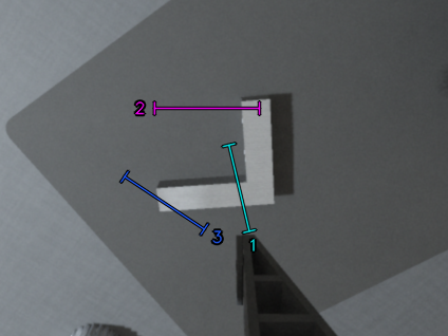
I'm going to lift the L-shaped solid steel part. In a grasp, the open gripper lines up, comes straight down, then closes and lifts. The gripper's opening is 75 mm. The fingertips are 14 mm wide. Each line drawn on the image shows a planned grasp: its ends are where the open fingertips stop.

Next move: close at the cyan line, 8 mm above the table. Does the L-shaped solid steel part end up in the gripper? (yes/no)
yes
